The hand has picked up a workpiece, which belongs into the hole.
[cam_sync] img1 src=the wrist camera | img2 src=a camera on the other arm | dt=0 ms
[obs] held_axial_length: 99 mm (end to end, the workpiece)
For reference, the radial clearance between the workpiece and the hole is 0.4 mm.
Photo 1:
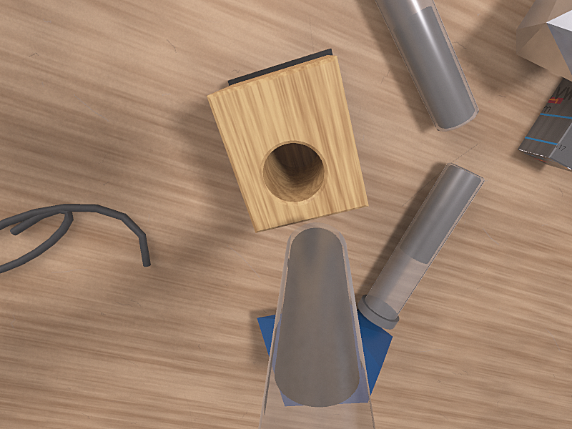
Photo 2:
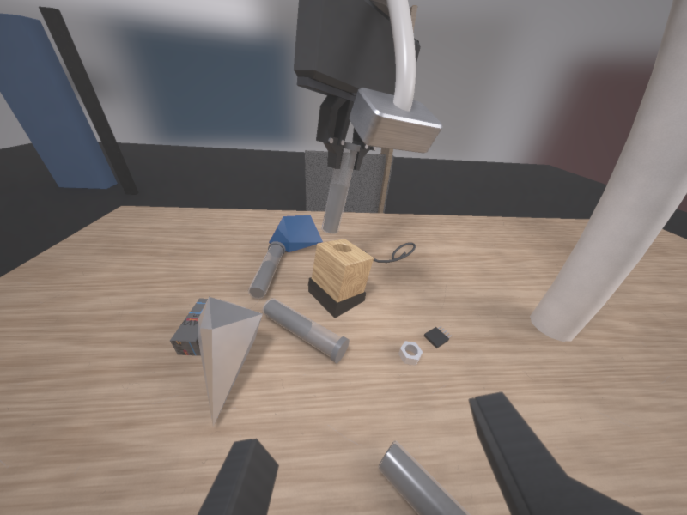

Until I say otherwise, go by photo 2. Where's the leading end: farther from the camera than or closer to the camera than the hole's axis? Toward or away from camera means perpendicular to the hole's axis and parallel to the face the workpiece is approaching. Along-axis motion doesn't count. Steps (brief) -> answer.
Photo 2: leading end at (329, 231), hole at (342, 247)
Photo 1: leading end at (316, 248), hole at (293, 174)
Let g be the gap along the axis, d the offset away from photo 2's camera, and s the offset to the right in photo 2
s ≈ -18.5 mm
In photo 2 it looks 15.9 mm out along the axis: 0.9 g + 0.43 d + 0.02 s = 15.9
In photo 1 it looks 24.8 mm out along the axis: 0.31 g + 0.87 d - 0.37 s = 24.8
Solving: g = 9.9 mm, d = 17.1 mm
Final answer: Farther

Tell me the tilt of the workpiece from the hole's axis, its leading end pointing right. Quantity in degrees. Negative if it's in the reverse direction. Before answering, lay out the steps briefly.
Leading end at (329, 231)
50 mm back along its center line: (338, 190)
If it were straight, that would be at (337, 190)
The difference has a component of 1.1 px right
At about 0.9 px/mm, that's 1.1 / 0.9 = 1.2 mm
Its back end leans asin(1.2 / 50) = 1° that way, so its leading end points left
Final answer: -1

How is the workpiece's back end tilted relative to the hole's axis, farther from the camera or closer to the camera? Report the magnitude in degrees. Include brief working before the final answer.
If it were straight, the workpiece would be seen about 68° from end-on
It's seen about 69° from end-on
Its back end leans 69 - 68 = 1° farther from the camera, so its leading end points closer to the camera
Final answer: 1 deg farther
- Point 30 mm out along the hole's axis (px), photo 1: (290, 208)
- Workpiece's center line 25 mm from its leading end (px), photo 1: (316, 291)
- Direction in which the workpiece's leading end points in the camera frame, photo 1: [0.08, -0.41, 0.91]
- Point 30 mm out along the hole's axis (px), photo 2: (347, 223)
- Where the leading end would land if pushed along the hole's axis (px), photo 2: (328, 238)
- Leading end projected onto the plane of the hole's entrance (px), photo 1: (315, 235)
